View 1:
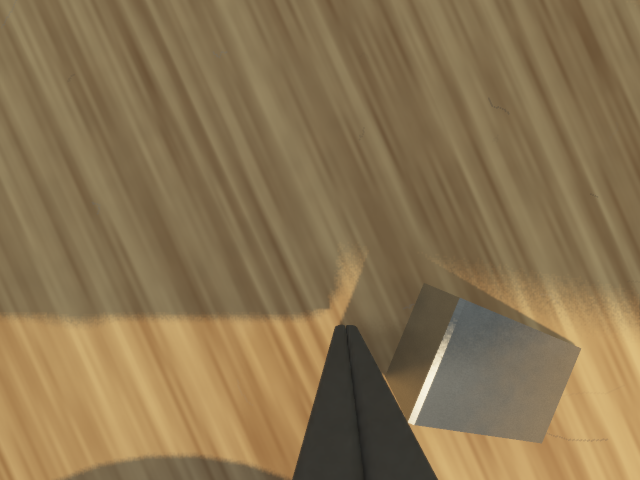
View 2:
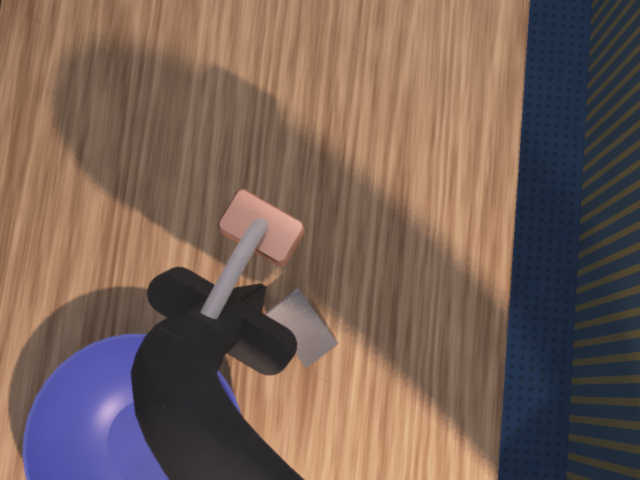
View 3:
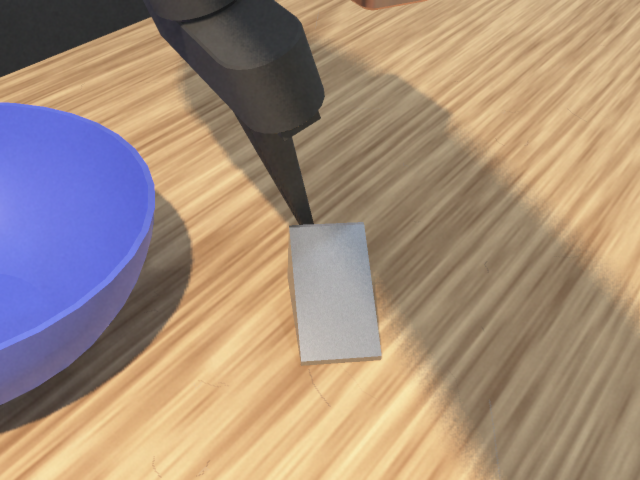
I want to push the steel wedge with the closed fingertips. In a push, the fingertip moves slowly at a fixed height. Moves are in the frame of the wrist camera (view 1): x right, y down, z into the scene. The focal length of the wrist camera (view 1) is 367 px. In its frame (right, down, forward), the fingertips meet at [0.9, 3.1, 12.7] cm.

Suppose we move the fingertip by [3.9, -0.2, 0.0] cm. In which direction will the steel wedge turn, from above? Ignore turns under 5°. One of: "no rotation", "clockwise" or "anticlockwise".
clockwise

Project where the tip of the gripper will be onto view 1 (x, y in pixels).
[457, 323]

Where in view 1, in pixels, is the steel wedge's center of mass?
[472, 363]

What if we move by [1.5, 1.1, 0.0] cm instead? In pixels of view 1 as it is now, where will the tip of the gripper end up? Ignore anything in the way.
[388, 362]

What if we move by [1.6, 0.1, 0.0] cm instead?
[390, 333]

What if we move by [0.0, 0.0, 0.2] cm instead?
[344, 329]

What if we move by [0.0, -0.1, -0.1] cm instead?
[345, 327]

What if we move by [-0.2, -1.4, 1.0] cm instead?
[338, 287]
